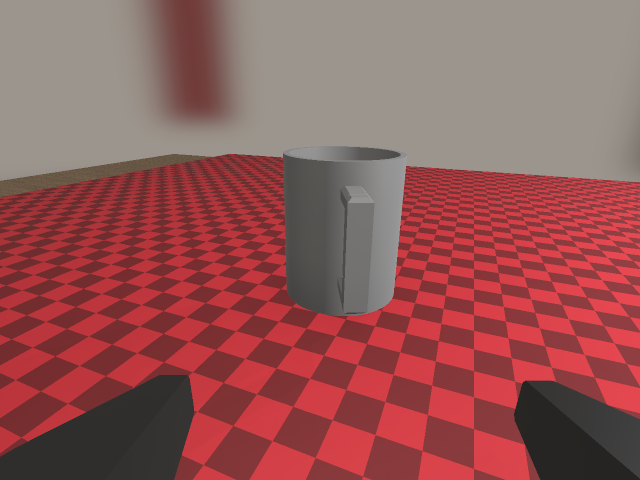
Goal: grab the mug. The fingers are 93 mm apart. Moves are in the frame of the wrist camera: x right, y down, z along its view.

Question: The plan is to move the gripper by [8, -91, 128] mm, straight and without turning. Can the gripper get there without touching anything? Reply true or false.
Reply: false

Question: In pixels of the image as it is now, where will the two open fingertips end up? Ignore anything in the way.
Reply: [275, 167] and [419, 169]
